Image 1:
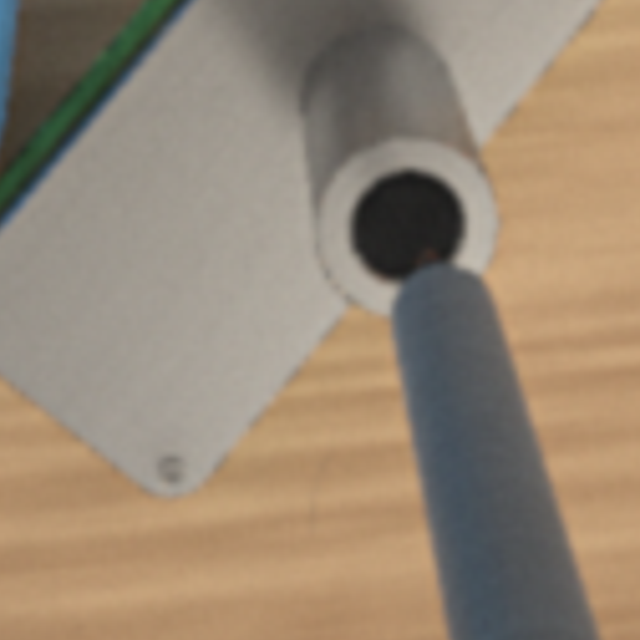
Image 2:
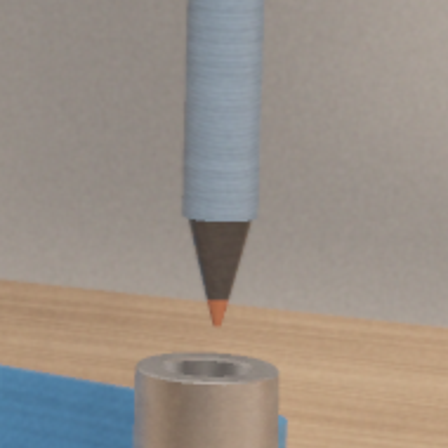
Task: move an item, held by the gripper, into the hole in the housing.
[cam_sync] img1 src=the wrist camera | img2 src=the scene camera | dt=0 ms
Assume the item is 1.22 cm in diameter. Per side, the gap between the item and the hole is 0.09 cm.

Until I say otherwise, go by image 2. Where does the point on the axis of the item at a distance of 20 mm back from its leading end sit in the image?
(220, 204)
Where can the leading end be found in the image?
(217, 326)
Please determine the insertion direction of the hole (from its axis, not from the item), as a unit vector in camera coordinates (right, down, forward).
[0.00, 0.99, 0.13]
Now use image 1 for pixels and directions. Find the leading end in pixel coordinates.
(428, 255)
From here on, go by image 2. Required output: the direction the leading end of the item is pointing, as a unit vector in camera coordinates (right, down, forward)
[0.00, 0.99, 0.13]
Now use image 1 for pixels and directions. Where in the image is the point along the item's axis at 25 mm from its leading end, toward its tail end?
(450, 343)
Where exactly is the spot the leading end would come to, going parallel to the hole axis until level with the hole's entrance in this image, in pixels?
(422, 234)
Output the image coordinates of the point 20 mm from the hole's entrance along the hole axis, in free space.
(422, 292)
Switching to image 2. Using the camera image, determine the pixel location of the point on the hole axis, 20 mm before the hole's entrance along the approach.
(210, 245)
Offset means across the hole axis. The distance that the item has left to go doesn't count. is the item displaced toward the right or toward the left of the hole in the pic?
toward the right
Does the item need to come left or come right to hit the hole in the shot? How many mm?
Left, 1 mm
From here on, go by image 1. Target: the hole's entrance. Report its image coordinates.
(407, 228)
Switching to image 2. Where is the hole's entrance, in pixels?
(207, 366)
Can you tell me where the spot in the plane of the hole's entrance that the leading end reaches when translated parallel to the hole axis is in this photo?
(215, 369)
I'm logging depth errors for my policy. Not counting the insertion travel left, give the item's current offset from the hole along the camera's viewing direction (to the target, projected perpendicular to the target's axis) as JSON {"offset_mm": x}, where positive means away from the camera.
{"offset_mm": -2}
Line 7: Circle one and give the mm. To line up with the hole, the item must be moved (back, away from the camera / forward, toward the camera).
Back, away from the camera, 2 mm
